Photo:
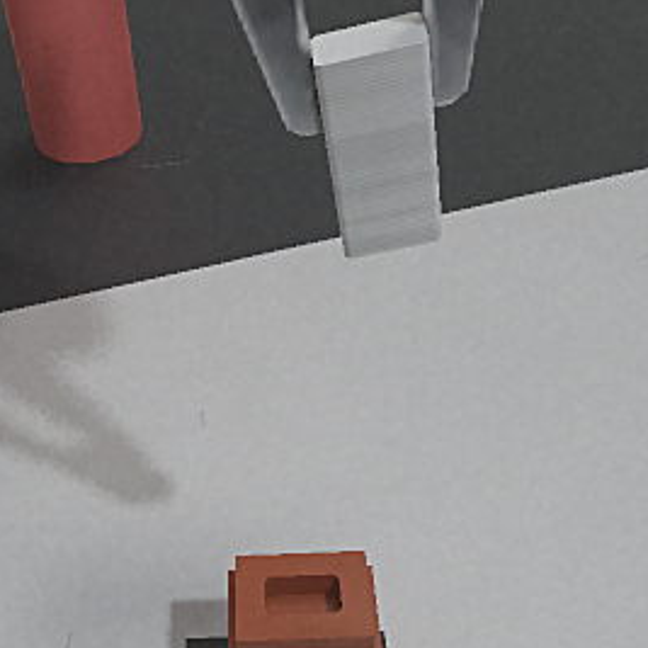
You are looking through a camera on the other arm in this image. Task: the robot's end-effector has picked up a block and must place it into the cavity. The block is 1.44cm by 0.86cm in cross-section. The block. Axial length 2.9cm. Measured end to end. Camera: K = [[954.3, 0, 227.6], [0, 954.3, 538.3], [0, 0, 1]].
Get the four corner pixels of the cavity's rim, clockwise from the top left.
(264, 577), (338, 574), (342, 612), (265, 615)
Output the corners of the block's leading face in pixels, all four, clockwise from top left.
(340, 227), (435, 208), (443, 240), (345, 260)
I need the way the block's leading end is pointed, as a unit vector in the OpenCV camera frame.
[0.23, 0.62, 0.75]
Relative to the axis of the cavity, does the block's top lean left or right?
left
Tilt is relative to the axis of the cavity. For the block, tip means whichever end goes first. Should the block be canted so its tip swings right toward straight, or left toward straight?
Left
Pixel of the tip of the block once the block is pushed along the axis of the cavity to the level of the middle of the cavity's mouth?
(366, 554)
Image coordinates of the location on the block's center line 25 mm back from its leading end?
(371, 69)
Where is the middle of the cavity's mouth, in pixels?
(302, 594)
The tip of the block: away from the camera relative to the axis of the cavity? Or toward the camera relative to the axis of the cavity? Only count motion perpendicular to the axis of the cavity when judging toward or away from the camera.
away
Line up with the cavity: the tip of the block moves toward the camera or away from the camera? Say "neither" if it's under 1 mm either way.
toward
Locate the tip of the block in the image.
(390, 234)
